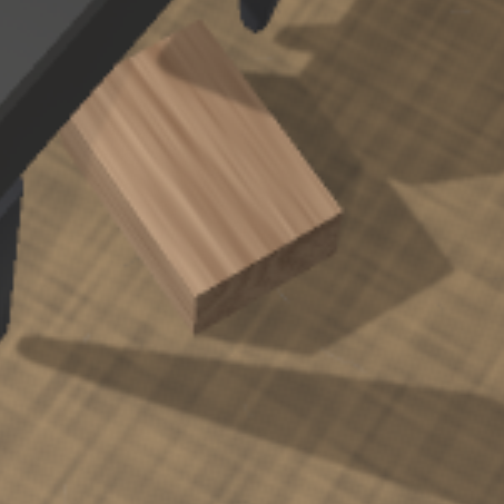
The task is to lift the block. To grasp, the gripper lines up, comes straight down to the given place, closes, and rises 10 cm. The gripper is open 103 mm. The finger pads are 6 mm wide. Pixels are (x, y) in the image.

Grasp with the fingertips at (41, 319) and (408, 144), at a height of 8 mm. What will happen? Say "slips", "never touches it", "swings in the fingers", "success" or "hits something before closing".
success
